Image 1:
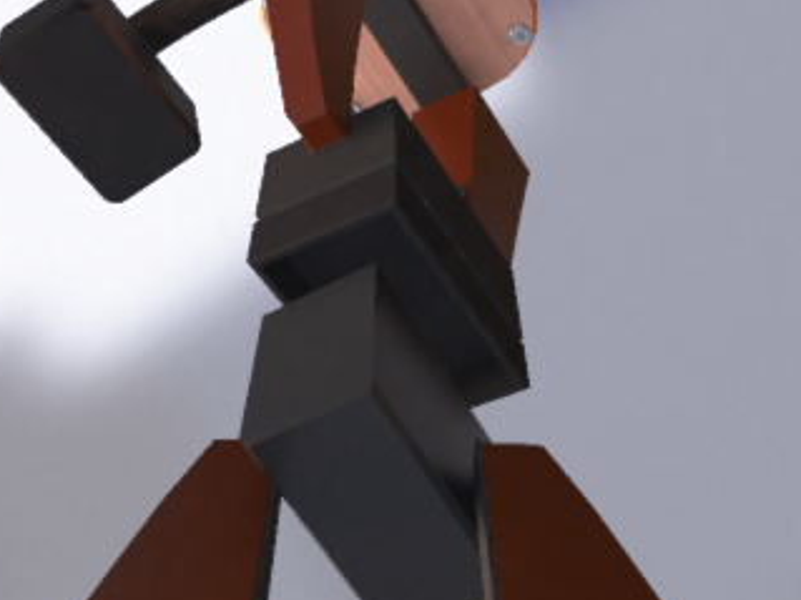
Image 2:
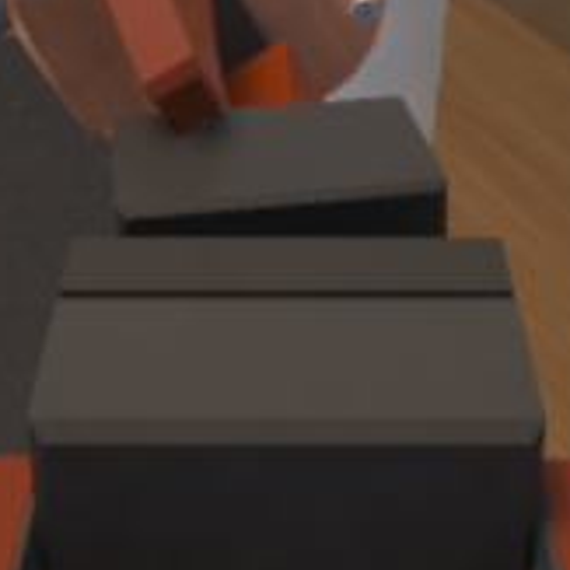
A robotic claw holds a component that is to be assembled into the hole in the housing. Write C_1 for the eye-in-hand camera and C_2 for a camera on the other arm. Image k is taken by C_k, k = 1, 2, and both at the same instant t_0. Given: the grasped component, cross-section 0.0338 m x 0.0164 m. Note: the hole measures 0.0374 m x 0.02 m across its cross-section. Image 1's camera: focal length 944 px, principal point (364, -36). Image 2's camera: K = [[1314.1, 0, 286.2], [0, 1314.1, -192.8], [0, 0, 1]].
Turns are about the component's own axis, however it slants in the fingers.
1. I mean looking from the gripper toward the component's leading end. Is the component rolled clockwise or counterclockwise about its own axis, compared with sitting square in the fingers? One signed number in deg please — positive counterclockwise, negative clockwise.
30
